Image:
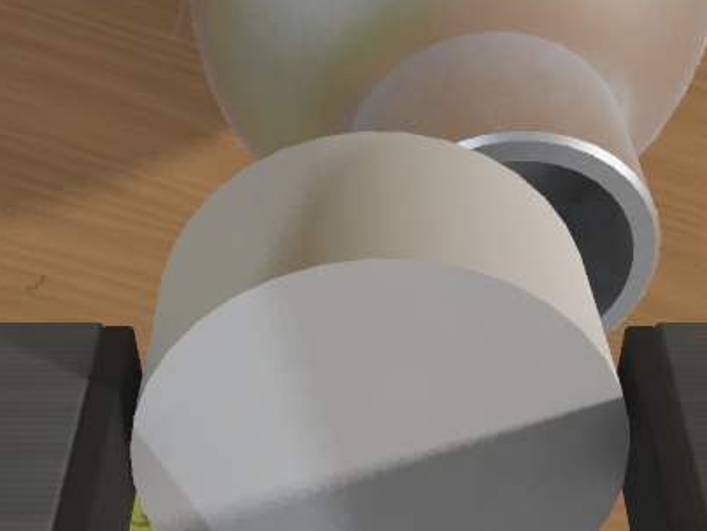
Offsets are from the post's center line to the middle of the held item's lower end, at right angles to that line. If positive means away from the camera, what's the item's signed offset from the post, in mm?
-6.3 mm
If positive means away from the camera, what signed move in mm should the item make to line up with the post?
+6.3 mm
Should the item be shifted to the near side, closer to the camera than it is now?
No
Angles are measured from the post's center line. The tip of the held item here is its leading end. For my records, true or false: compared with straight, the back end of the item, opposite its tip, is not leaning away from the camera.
True
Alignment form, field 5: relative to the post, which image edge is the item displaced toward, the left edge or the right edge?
Left edge
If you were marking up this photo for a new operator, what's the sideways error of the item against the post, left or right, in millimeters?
Left, 12.2 mm
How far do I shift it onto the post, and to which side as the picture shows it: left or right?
12.2 mm to the right
